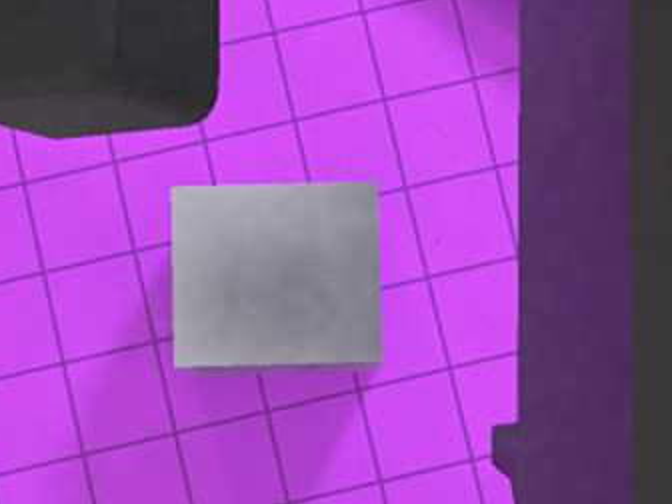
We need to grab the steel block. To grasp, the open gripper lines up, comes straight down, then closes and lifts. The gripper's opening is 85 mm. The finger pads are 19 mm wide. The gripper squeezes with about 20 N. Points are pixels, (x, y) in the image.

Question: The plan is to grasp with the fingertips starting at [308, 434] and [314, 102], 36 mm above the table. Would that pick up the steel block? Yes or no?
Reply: Yes
